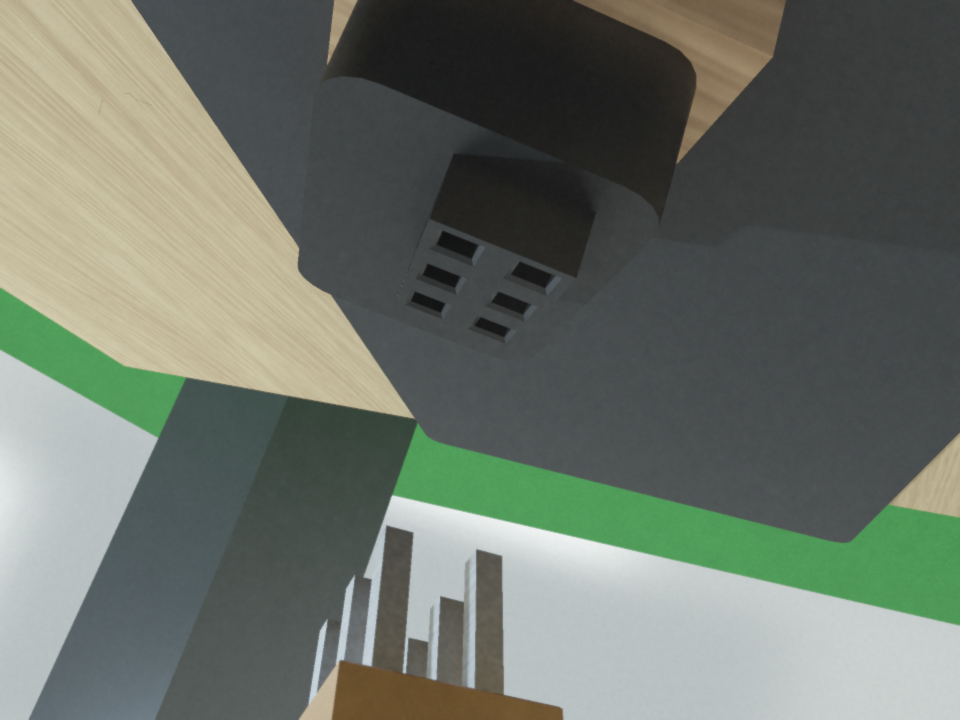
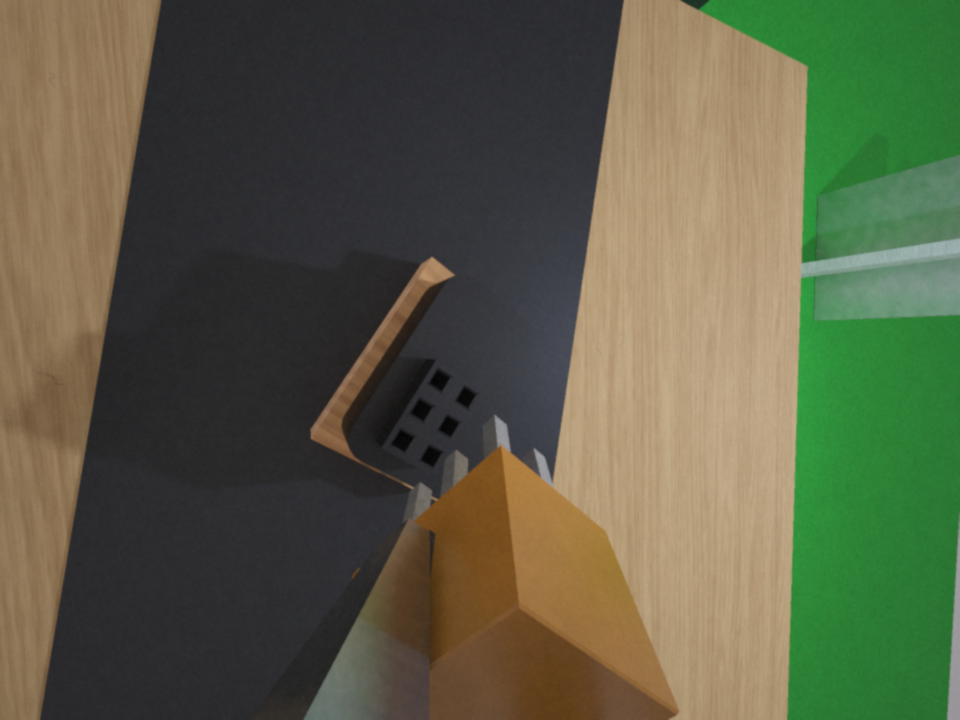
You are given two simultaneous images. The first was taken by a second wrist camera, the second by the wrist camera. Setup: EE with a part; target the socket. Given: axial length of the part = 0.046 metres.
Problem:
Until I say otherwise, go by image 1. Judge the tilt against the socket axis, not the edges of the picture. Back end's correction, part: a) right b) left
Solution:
b
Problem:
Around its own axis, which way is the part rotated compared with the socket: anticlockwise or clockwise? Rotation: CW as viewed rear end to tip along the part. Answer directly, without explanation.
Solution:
clockwise
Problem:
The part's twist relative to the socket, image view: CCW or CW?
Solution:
CW
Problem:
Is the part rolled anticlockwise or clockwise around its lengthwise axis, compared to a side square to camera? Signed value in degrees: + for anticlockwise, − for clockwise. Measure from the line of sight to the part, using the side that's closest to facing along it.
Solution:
-18
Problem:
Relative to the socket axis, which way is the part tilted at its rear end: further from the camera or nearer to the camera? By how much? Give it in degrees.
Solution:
28 degrees nearer
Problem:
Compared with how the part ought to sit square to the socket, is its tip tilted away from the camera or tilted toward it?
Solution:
Away from the camera
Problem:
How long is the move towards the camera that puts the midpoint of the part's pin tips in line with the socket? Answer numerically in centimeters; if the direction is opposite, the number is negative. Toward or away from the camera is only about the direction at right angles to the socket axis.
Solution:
-0.56
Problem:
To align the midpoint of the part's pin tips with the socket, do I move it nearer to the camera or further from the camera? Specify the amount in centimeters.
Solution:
0.56 cm further
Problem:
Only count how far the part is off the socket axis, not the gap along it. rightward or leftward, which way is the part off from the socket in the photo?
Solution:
rightward
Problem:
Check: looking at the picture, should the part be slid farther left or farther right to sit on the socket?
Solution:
Farther left
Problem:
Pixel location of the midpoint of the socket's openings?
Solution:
(475, 292)
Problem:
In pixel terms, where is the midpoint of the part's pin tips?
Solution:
(406, 595)
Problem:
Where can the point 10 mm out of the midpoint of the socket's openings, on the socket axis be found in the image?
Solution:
(456, 348)
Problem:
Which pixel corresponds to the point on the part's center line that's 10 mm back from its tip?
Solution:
(400, 665)
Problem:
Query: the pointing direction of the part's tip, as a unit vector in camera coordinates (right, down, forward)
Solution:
[0.01, -0.68, 0.73]
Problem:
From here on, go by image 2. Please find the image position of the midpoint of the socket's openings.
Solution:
(436, 418)
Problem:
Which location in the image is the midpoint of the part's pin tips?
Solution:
(476, 474)
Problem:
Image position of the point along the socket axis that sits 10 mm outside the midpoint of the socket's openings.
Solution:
(446, 424)
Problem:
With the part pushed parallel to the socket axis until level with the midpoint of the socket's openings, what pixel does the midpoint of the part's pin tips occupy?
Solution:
(417, 429)
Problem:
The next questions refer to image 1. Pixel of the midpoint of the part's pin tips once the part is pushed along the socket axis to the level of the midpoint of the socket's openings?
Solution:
(507, 287)
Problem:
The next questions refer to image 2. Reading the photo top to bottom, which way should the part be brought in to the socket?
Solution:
Toward the top
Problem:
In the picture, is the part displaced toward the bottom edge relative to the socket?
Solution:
Yes
